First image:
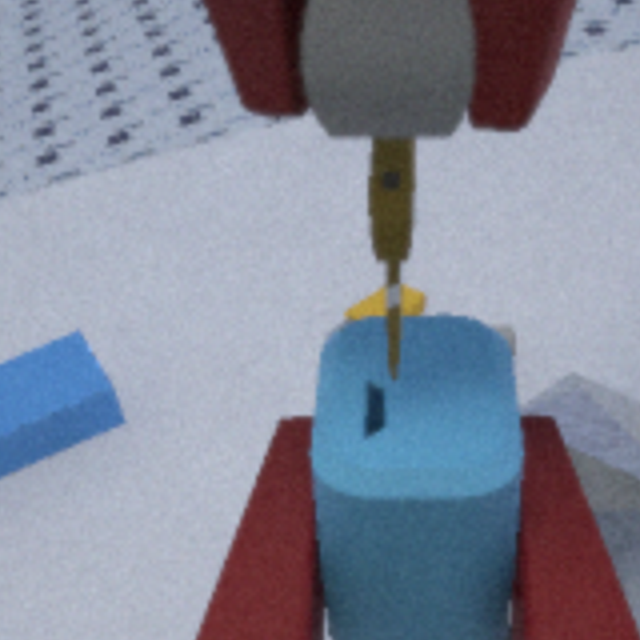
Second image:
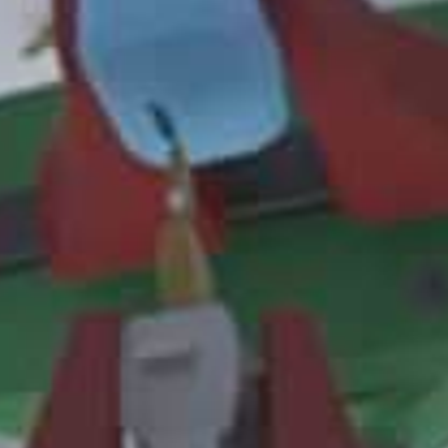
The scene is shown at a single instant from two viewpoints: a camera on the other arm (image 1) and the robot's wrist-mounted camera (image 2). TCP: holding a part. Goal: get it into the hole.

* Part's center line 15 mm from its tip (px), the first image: (393, 184)
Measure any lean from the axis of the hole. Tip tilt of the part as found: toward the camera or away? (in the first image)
As found, the tip is tilted 3° toward the camera.
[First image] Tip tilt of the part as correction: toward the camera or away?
As correction, the tip should be tilted 3° away from the camera.
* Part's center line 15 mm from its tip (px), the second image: (187, 285)
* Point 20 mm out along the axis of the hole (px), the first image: (366, 165)
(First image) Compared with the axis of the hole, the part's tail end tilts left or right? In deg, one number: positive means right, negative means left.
1
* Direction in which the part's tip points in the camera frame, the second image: [-0.04, -0.87, 0.48]
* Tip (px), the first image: (395, 372)
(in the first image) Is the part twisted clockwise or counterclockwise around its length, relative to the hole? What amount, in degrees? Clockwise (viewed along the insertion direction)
2 deg clockwise
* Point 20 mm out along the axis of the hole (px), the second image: (172, 316)
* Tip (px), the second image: (180, 145)
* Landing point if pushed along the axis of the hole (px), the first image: (395, 404)
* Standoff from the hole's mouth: 0.30 cm
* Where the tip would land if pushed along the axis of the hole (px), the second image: (178, 119)
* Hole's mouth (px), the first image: (375, 406)
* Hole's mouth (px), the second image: (163, 124)
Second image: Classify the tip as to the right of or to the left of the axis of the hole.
Right
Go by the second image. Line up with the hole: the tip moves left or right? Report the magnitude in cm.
0.14 cm left
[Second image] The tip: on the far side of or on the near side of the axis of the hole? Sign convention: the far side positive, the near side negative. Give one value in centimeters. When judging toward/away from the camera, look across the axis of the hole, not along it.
-0.07
